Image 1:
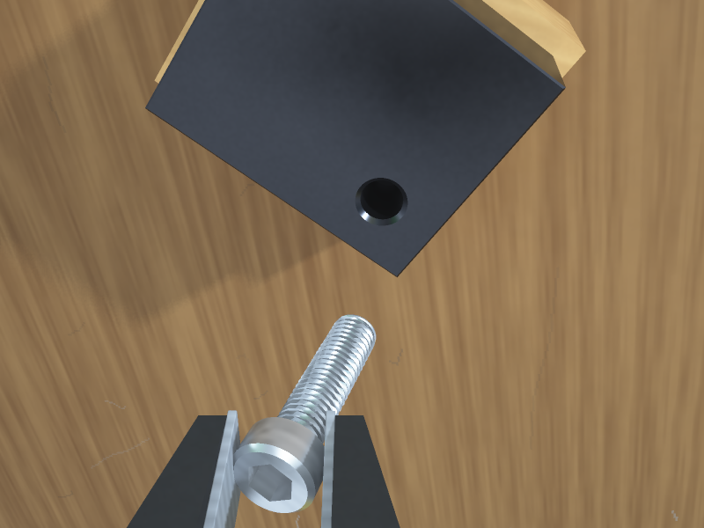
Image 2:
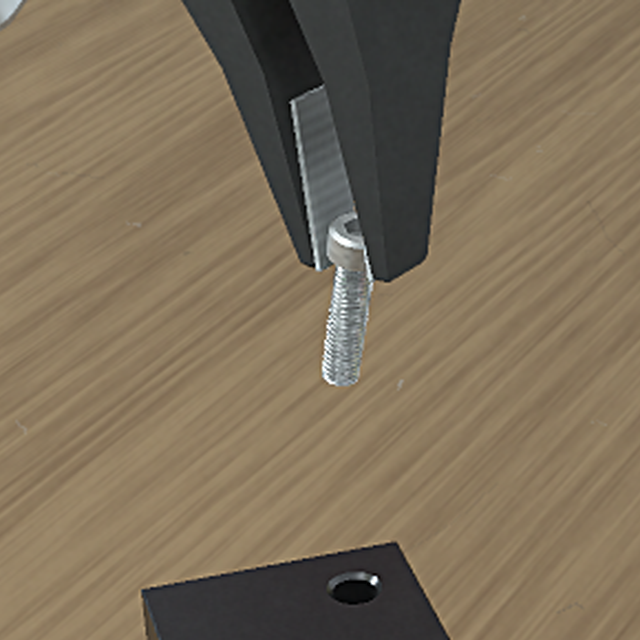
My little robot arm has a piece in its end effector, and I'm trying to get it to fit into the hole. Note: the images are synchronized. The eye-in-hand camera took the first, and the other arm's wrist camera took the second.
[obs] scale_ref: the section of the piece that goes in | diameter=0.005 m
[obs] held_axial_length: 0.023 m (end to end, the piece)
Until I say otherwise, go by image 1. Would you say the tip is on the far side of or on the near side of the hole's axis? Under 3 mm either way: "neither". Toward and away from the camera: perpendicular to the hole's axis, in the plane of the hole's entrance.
neither

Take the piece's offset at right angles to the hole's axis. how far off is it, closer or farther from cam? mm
closer, 0.7 mm
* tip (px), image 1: (355, 332)
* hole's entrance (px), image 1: (381, 202)
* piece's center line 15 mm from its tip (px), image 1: (304, 422)
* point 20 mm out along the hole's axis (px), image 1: (366, 270)
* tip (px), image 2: (340, 375)
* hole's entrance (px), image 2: (354, 588)
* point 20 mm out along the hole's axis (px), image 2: (349, 467)
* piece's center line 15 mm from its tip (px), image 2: (353, 280)
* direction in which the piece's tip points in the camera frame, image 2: [-0.13, 0.72, 0.69]
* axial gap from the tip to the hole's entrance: 34.4 mm
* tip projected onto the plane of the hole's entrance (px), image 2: (349, 589)
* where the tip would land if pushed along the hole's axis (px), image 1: (384, 198)
